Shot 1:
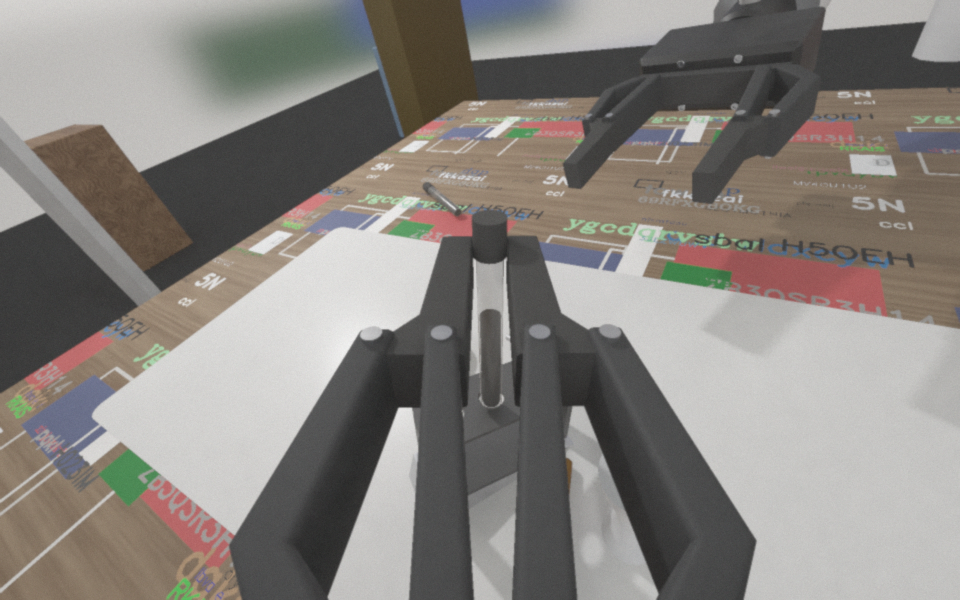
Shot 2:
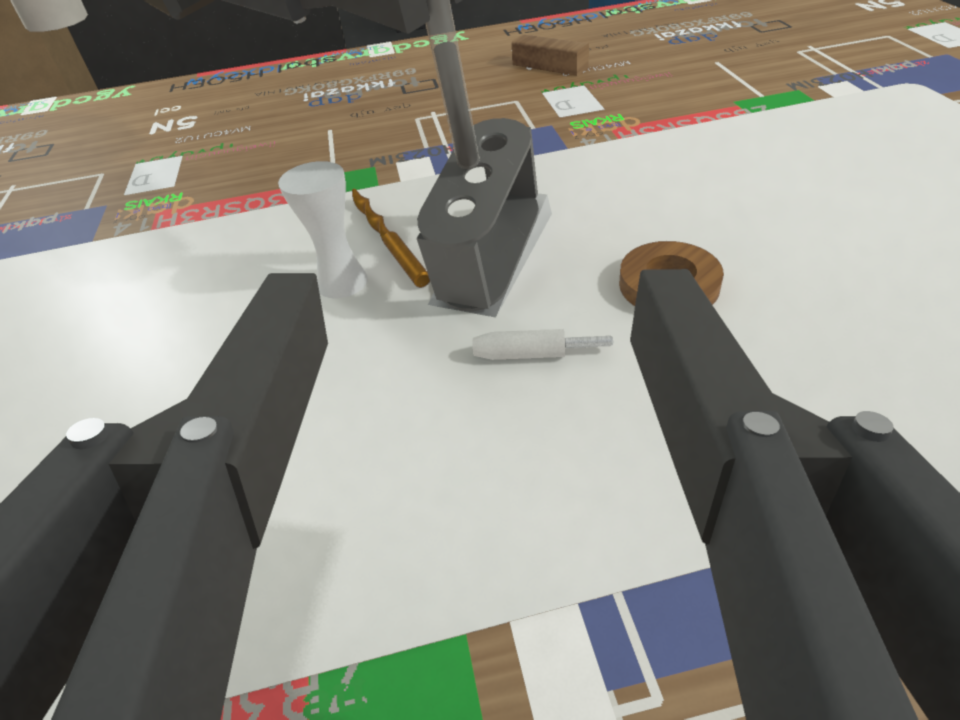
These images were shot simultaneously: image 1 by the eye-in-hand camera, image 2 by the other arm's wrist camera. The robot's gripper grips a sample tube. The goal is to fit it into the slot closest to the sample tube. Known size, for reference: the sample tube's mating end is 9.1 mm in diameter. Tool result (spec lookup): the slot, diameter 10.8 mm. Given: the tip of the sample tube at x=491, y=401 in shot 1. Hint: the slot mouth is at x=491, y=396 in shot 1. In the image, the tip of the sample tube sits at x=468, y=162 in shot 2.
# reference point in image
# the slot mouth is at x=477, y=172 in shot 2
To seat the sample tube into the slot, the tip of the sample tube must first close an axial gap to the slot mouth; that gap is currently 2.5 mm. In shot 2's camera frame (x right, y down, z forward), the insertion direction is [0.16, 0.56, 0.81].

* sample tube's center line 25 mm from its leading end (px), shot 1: x=490, y=359
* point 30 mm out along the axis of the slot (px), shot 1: x=492, y=346
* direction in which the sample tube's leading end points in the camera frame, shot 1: [0.01, 0.82, 0.58]
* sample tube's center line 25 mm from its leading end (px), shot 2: x=457, y=106
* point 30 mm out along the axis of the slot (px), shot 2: x=464, y=106
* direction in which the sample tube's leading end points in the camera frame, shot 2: [0.16, 0.58, 0.80]
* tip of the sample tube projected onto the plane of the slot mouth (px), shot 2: x=469, y=167
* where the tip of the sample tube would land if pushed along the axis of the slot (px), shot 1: x=491, y=405

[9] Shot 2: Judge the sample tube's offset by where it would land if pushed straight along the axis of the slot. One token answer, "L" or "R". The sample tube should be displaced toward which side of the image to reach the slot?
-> R

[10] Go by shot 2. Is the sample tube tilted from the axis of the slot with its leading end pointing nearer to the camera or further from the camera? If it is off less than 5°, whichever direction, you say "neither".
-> neither

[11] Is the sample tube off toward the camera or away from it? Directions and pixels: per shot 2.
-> away
